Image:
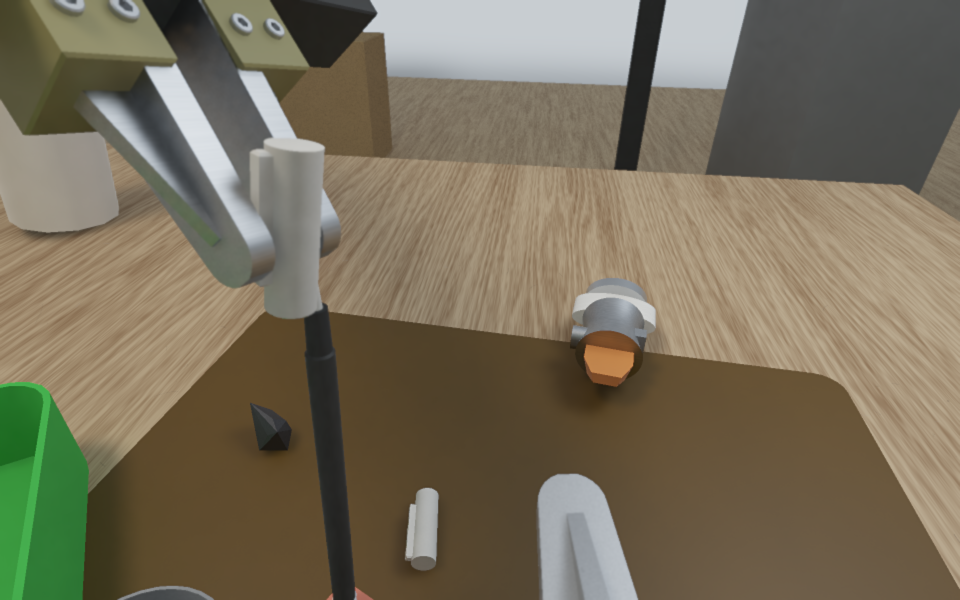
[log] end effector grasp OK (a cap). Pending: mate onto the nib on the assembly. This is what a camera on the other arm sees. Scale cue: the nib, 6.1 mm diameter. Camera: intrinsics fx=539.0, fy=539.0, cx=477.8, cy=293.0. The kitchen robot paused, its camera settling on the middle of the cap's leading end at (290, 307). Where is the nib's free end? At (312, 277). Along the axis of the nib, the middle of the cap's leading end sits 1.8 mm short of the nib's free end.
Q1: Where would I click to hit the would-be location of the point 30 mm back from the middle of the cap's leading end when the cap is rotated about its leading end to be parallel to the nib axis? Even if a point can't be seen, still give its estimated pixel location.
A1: (271, 151)
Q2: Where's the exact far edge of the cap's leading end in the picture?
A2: (290, 296)
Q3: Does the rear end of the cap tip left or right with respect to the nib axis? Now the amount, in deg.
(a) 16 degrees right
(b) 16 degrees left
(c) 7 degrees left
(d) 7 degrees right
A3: d
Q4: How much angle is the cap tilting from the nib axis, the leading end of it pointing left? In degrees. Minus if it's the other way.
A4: 7
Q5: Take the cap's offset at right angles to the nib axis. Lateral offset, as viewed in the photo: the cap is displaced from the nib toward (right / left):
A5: Left
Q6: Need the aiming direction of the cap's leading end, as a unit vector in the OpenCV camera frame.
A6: [-0.17, 0.89, 0.42]
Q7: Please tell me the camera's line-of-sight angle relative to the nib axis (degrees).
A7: 64 degrees
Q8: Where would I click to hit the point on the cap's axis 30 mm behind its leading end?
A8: (294, 151)
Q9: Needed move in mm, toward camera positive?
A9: -15.8 mm
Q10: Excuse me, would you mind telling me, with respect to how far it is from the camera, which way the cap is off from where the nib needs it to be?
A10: Too near the camera
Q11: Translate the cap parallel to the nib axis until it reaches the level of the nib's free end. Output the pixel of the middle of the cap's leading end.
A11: (291, 315)
